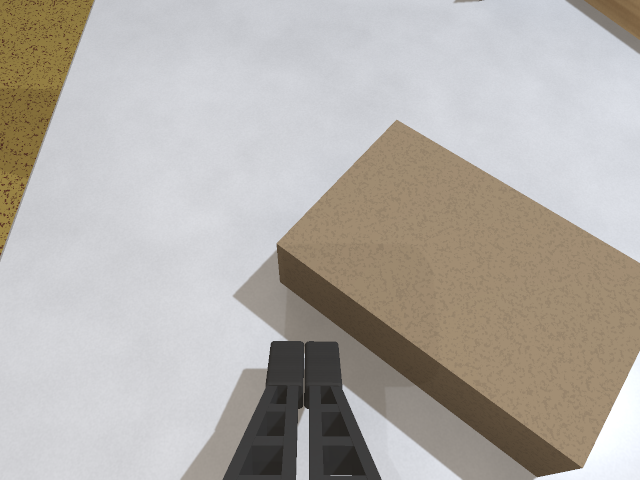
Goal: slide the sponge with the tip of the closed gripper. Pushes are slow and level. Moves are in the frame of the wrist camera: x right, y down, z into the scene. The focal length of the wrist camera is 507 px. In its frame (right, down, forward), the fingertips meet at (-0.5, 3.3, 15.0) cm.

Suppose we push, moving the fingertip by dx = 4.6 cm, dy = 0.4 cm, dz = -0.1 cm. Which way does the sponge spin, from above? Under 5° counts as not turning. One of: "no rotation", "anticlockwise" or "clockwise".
anticlockwise
